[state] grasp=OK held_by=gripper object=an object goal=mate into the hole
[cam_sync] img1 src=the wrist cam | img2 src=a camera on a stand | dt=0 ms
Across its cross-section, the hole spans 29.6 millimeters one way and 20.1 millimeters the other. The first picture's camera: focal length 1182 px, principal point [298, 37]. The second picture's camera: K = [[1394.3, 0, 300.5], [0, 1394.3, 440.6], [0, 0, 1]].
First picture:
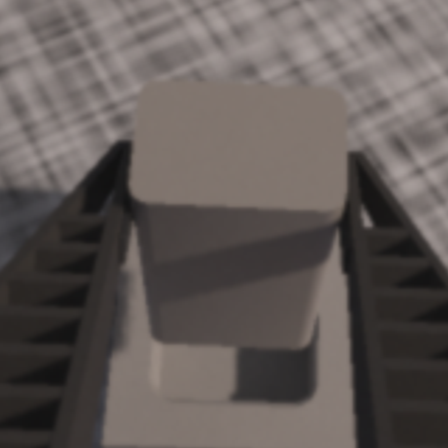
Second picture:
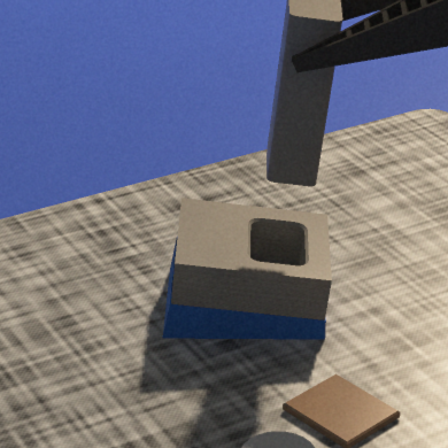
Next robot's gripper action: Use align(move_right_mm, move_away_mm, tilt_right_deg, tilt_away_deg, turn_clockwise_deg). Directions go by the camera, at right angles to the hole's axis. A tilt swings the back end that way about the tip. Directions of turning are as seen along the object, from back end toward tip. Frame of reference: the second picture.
align(-0.7, 1.0, 0, 0, 0)
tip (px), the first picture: [232, 296]
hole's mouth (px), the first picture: [235, 346]
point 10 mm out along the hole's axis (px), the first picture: [236, 330]
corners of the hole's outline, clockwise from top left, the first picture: [162, 292], [313, 298], [312, 402], [153, 396]
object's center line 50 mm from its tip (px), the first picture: [239, 172]
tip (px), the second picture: [291, 166]
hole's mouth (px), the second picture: [278, 241]
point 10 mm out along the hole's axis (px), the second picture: [281, 217]
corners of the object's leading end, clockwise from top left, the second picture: [266, 146], [314, 152], [316, 187], [266, 181]
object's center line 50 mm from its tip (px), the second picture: [311, 29]
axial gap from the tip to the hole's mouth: 31 mm
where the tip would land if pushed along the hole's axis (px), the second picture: [279, 242]
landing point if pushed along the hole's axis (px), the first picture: [229, 349]
